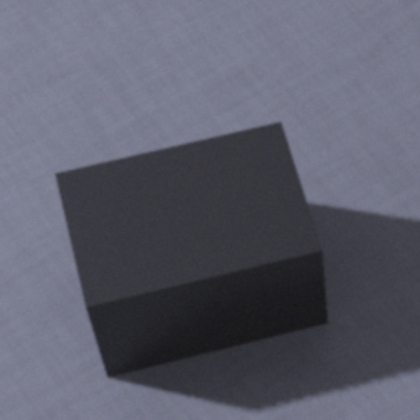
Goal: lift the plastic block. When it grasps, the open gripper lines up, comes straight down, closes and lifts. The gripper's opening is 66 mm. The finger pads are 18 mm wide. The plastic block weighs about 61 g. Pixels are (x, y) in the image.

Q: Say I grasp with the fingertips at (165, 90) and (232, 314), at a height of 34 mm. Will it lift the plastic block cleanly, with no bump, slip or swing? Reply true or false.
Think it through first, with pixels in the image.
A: Way in: clear.
Between the pads: nothing. They close 2 mm short of it.
Answer: false
